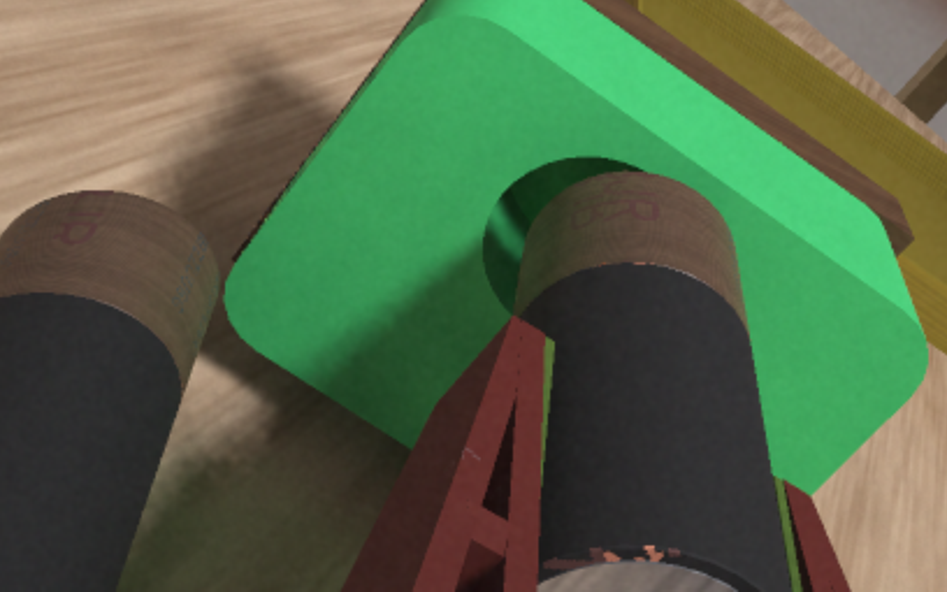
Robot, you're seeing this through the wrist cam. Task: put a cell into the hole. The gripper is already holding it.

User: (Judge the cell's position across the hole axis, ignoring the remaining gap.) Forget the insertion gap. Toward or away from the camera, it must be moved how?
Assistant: Away from the camera
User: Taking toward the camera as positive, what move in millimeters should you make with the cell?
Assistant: -1.4 mm
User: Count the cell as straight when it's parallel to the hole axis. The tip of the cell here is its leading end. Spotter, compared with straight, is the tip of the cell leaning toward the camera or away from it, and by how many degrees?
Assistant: Toward the camera, 3°
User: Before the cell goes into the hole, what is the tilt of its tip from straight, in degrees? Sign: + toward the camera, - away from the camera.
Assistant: +3°
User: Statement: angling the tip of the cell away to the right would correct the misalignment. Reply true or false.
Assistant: true
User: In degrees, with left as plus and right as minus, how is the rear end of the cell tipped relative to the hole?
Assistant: -2°
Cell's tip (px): [629, 262]
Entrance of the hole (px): [590, 254]
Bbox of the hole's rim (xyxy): [482, 156, 699, 347]
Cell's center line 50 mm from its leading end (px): [630, 570]
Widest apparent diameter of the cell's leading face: 214 px
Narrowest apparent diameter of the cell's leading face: 179 px
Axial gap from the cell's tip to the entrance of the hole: 3.2 mm
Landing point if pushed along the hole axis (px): [630, 250]
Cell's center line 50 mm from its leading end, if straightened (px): [613, 549]
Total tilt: 4°
